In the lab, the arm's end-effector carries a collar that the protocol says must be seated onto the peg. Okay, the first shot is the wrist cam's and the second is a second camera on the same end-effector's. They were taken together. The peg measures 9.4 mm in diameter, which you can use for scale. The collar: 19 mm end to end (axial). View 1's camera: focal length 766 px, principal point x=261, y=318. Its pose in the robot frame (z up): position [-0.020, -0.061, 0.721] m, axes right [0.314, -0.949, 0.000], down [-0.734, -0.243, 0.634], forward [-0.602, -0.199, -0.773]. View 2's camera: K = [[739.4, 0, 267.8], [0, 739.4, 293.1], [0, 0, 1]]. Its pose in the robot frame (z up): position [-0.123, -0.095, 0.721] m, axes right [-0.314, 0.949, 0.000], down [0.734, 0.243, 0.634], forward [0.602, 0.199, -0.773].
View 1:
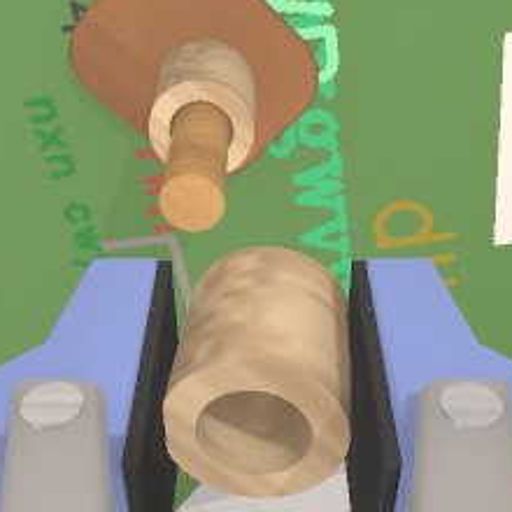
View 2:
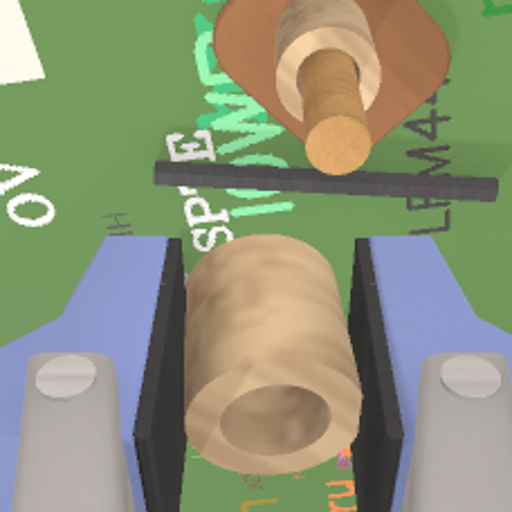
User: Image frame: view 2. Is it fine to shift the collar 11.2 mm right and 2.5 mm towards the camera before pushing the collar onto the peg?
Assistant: No. Tilt the collar's tail end 5 degrees left and 3 degrees towards the camera, pivoting on its leading end. Then make that move, and push it straight on.
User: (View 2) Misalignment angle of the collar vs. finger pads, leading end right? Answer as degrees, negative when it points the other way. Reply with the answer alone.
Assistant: -5
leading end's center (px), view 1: x=269, y=312
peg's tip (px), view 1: x=191, y=203
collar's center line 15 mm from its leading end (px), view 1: x=257, y=405
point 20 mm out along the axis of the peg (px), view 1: x=180, y=287
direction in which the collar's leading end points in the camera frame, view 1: [0.09, -0.60, 0.80]
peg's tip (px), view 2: x=338, y=146
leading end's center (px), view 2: x=260, y=293
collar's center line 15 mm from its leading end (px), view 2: x=272, y=391
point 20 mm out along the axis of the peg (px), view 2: x=350, y=224
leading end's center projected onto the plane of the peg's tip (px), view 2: x=262, y=167
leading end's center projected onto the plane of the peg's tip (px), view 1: x=268, y=182
